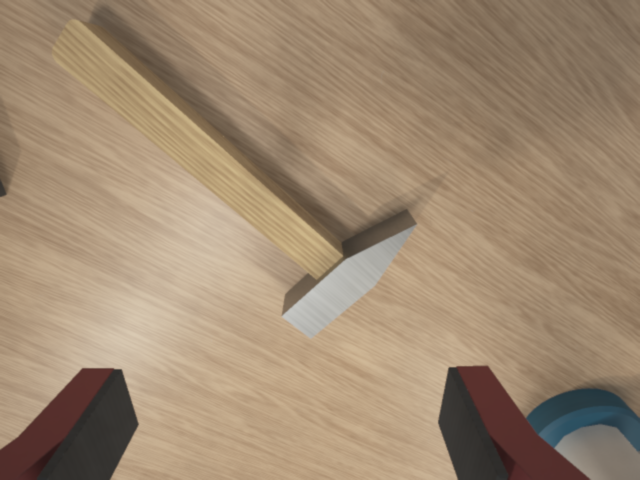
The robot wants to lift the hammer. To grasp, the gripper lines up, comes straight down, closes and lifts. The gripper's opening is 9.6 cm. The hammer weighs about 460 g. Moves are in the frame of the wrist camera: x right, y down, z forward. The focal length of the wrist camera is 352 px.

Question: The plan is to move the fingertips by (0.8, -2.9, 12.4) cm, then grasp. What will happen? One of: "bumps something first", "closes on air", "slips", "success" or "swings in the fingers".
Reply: success

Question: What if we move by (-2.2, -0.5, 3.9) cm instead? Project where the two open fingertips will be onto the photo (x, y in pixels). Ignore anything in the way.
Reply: (127, 343) and (357, 342)

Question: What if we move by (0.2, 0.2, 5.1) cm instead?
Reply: (197, 351) and (408, 350)
